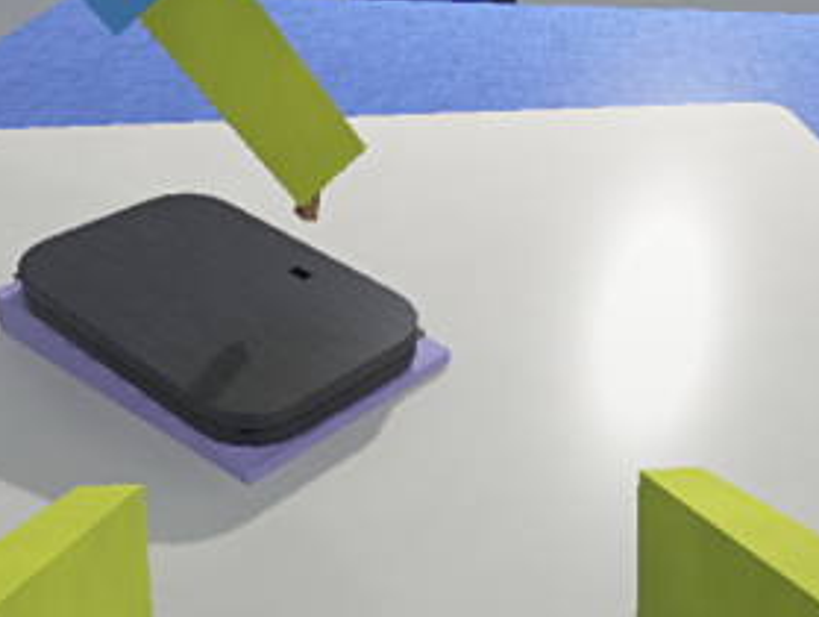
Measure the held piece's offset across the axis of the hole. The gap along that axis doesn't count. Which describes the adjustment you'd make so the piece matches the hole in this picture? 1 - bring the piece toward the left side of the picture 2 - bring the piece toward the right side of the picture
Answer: 1
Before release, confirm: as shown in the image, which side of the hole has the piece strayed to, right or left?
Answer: Right
